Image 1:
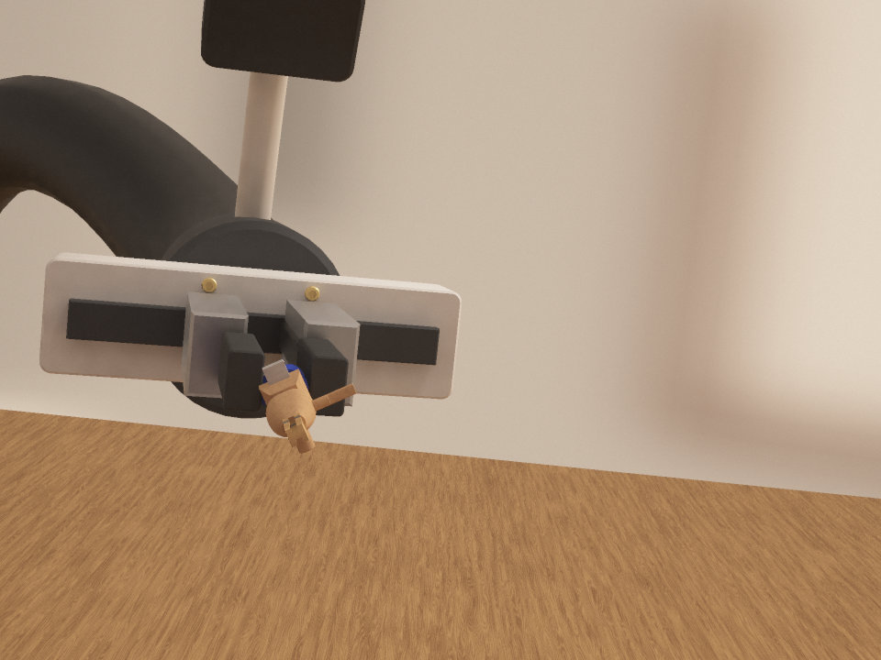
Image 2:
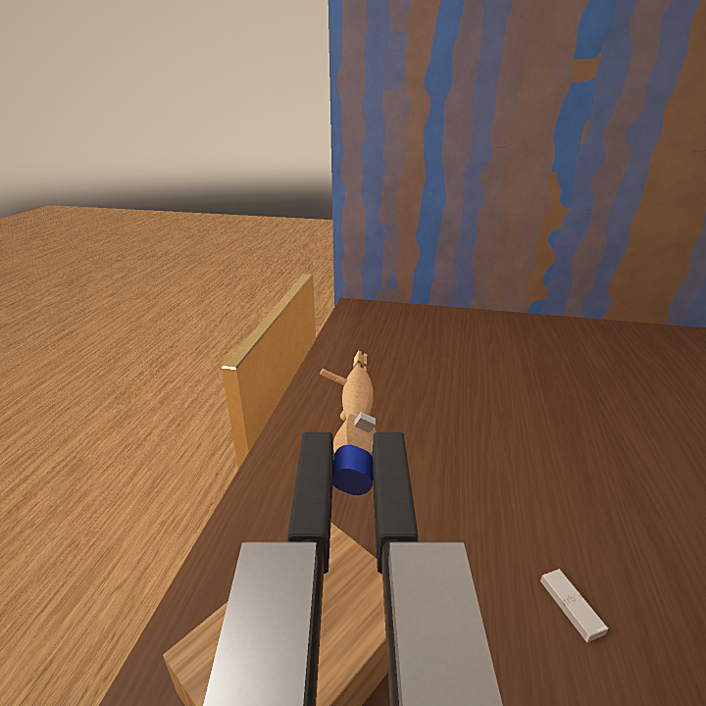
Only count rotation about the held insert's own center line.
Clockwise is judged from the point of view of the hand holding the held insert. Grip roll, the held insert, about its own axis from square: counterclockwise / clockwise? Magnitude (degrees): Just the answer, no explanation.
28° clockwise
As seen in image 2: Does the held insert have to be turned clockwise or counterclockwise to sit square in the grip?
Counterclockwise
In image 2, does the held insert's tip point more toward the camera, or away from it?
Away
